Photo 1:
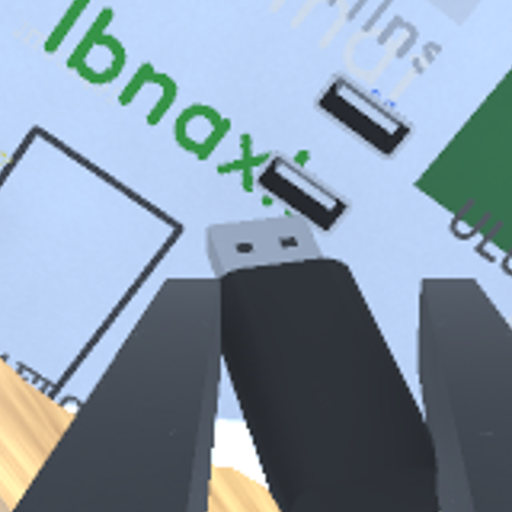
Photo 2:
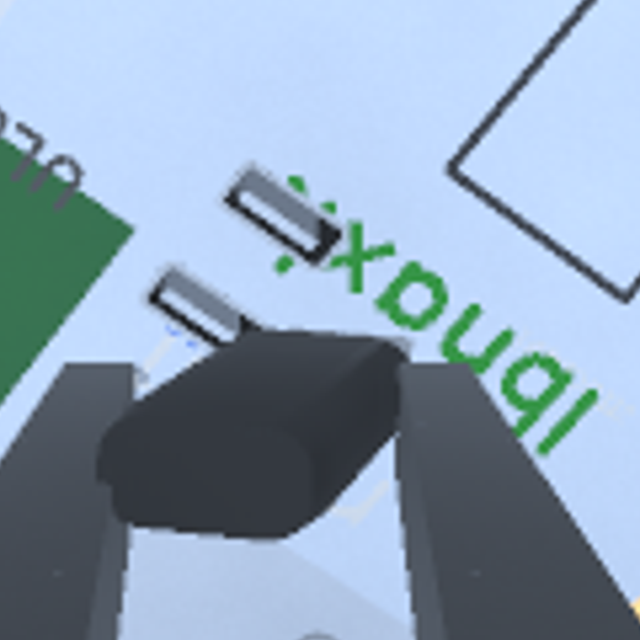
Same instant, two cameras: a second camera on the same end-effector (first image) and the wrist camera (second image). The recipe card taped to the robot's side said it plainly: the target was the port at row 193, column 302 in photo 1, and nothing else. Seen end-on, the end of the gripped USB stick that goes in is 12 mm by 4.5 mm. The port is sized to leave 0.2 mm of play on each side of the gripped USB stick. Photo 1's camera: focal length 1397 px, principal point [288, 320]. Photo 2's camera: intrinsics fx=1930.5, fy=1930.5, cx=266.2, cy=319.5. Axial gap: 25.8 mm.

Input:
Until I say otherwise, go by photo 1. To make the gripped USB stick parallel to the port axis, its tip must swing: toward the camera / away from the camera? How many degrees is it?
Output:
Away, 13 deg
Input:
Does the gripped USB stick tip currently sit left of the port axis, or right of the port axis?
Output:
Left
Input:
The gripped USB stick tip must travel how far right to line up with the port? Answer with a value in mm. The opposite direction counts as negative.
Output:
6
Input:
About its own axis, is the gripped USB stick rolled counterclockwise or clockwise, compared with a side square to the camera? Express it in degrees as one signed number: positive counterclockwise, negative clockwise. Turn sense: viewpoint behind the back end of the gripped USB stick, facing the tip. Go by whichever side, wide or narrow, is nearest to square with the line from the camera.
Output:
-19
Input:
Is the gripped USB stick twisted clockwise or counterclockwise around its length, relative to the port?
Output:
Counterclockwise
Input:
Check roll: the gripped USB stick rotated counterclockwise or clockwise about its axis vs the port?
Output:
Counterclockwise
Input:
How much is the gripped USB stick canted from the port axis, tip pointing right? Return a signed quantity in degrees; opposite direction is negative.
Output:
-15
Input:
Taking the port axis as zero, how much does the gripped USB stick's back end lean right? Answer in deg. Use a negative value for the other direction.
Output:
15
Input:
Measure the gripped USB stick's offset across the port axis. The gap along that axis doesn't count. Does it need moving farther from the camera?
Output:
Yes.
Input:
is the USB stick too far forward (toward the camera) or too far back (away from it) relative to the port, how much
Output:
too far forward, 4 mm
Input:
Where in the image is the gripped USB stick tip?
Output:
[254, 233]
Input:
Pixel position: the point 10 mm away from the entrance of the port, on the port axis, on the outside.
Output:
[302, 219]
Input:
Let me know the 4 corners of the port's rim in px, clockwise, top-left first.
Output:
[277, 154], [348, 205], [326, 231], [255, 181]
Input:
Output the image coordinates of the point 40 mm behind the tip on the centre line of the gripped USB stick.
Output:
[349, 458]
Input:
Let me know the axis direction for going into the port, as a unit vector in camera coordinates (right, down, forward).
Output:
[0.01, -0.43, 0.90]
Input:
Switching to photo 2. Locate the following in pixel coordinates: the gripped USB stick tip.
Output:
[348, 356]
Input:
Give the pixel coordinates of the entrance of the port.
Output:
[283, 217]
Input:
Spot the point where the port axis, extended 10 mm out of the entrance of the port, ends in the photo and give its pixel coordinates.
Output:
[284, 251]
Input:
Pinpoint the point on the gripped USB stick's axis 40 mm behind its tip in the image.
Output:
[230, 456]
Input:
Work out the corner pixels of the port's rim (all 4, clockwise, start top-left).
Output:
[249, 165], [344, 233], [316, 267], [221, 201]
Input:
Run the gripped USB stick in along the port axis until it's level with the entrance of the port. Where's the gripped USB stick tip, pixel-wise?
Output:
[338, 255]
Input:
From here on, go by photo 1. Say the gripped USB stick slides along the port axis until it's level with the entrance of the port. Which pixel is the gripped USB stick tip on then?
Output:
[259, 164]
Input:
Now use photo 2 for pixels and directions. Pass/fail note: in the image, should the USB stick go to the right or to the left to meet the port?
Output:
To the left
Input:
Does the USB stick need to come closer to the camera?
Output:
Yes.
